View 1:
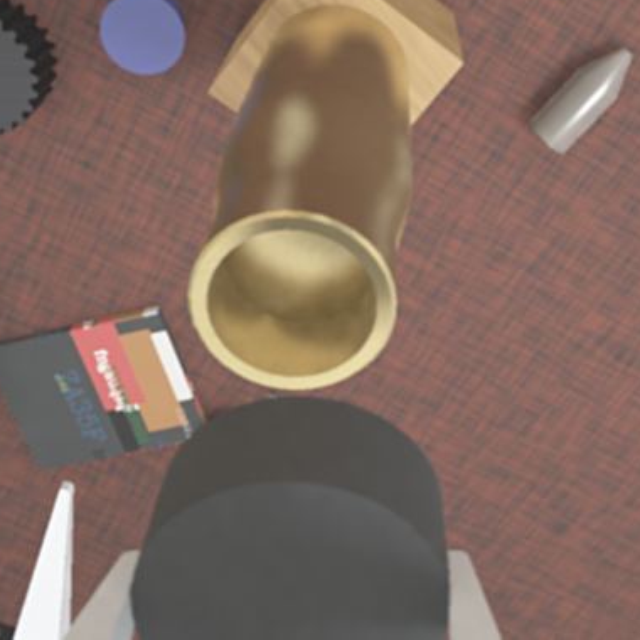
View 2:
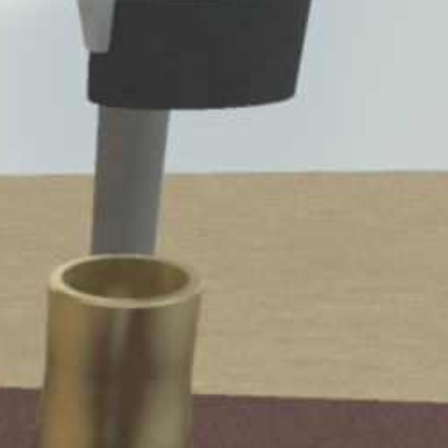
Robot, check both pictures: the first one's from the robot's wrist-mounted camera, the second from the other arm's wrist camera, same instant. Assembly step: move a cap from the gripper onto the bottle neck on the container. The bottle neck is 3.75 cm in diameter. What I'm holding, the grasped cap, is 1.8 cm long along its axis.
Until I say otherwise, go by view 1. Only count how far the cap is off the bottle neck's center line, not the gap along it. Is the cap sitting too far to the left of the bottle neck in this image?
No
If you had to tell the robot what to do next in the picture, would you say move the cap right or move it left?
I'd say move it left.
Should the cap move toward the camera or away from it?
toward
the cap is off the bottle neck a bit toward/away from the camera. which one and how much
away, 9.2 mm
